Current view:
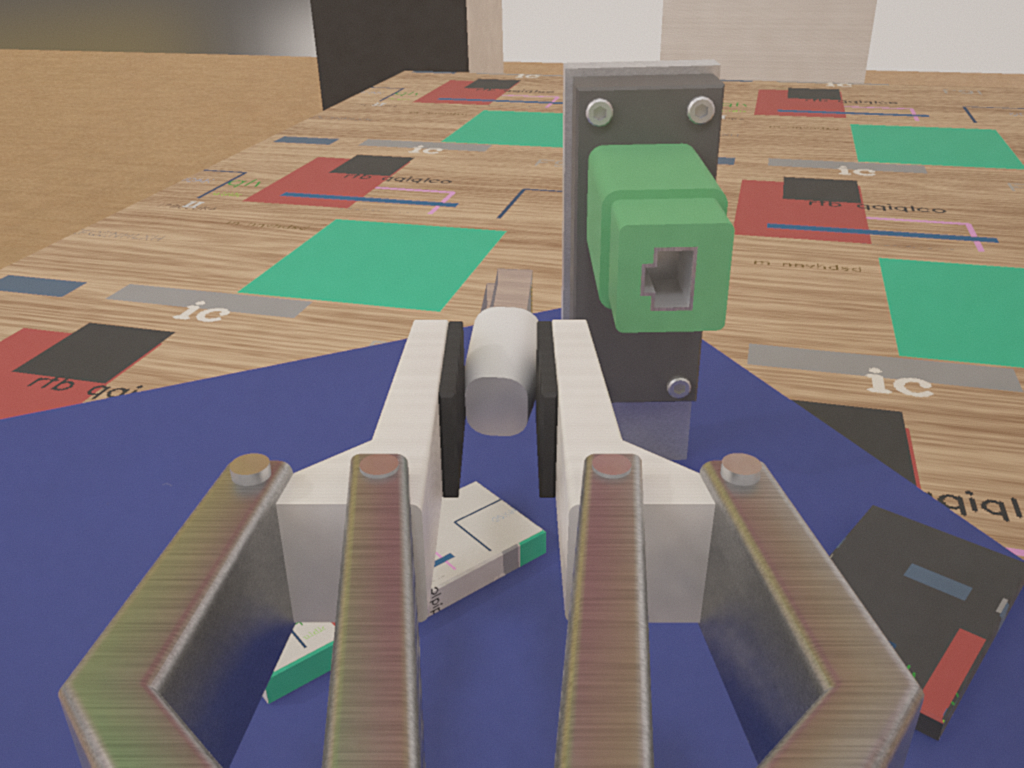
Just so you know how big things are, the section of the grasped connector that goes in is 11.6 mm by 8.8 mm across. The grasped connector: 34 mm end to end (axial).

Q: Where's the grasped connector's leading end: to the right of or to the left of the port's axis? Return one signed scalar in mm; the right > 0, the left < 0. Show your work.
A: Tip at [515, 294], port at [673, 279]
Gap along the axis ≈ 4.4 mm
Pushed straight in, it lands at [515, 285]
Its miss has a component of 156.2 px to the left
Scale that way ≈ 5.1 px/mm
Offset = 156.2 / 5.1 = 30.6 mm
=> -30.6

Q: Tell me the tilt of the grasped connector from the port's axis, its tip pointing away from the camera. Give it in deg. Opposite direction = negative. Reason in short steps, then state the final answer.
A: Tip at [515, 294]
30 mm back along its center line: [499, 391]
If it were straight, that would be at [516, 365]
The difference has a component of 23.4 px further from the camera
At about 5.34 px/mm, that's 23.4 / 5.34 = 4.4 mm
Its rear end leans asin(4.4 / 30) = 8° that way, so its tip points nearer to the camera
=> -8

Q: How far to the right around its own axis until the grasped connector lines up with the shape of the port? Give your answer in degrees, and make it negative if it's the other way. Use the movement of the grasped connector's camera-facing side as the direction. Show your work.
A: Across its tip, its midline runs from [492, 293] to [538, 295]
Matched to the port, that would run from [492, 293] to [538, 294]
So it's rolled about 1° to the right
=> -1

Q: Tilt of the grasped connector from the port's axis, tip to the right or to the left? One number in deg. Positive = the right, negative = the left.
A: 8
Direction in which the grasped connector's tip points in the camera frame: [0.10, -0.62, 0.78]
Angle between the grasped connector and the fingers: 11°
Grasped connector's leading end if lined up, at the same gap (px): [677, 288]
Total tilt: 11°
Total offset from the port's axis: 31.2 mm
